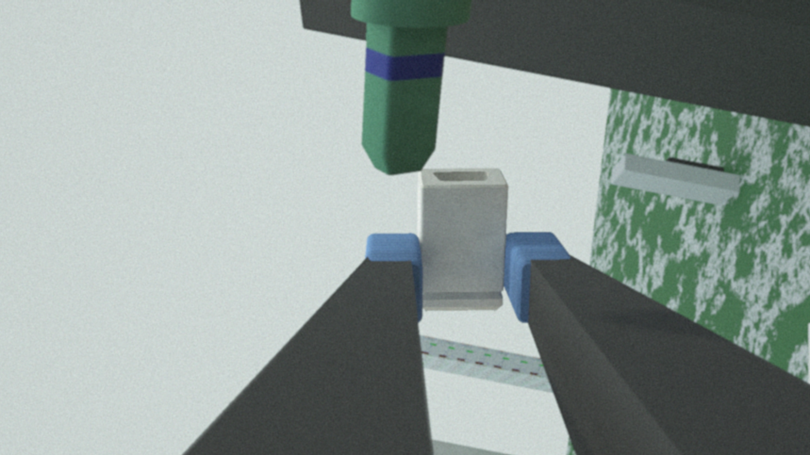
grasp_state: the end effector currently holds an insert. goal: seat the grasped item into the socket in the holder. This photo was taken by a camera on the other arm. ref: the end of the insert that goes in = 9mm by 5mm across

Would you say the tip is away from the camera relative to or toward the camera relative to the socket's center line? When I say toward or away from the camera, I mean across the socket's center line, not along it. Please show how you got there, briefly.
Tip at (399, 168), socket at (461, 176)
Gap along the axis ≈ 11.7 mm
Pushed straight in, it lands at (400, 255)
Its miss has a component of 78.6 px toward the camera
Scale that way ≈ 2.13 px/mm
Offset = 78.6 / 2.13 = 36.9 mm
Answer: toward
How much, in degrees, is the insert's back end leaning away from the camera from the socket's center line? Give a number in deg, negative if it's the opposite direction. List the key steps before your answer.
If it were straight, the insert would be seen about 74° from end-on
It's seen about 67° from end-on
Its back end leans 74 - 67 = 7° toward the camera, so its tip points away from the camera
Answer: -7
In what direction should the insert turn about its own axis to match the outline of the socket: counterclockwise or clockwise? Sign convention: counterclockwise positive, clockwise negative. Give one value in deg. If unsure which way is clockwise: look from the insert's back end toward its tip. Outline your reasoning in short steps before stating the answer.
Across its tip, its midline runs from (379, 171) to (420, 165)
Matched to the socket, that would run from (376, 167) to (423, 170)
So it's rolled about 28° counterclockwise
Answer: -28
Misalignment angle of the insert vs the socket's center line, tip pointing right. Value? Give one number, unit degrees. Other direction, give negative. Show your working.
Tip at (399, 168)
10 mm back along its center line: (405, 90)
If it were straight, that would be at (399, 87)
The difference has a component of 6.6 px right
At about 8.43 px/mm, that's 6.6 / 8.43 = 0.8 mm
Its back end leans asin(0.8 / 10) = 5° that way, so its tip points left
Answer: -5
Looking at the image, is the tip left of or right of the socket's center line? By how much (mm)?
9.0 mm left
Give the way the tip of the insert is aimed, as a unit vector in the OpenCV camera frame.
[-0.07, 0.88, 0.47]
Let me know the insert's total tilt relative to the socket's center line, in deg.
8
